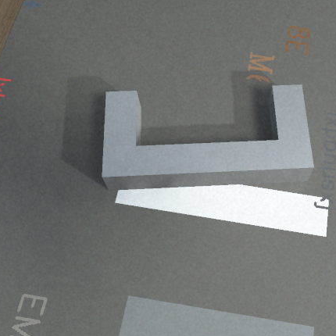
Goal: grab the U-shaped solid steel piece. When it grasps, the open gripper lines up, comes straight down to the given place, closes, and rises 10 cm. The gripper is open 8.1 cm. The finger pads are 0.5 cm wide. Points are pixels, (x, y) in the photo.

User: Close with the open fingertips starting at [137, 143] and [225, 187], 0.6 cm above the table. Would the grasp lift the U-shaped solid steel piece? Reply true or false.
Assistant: false
